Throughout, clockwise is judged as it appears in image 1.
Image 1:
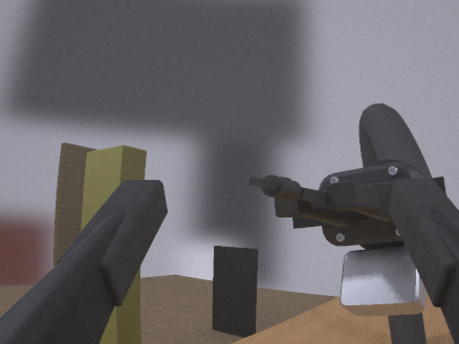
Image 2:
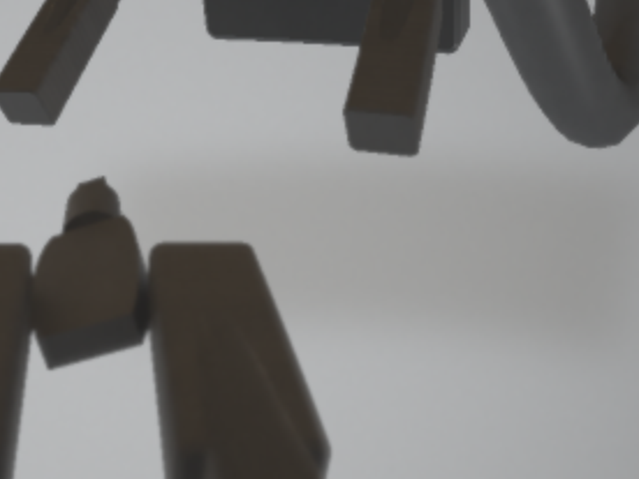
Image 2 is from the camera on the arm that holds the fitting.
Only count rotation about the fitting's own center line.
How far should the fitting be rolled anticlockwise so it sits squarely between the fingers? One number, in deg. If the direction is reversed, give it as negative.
+17.7
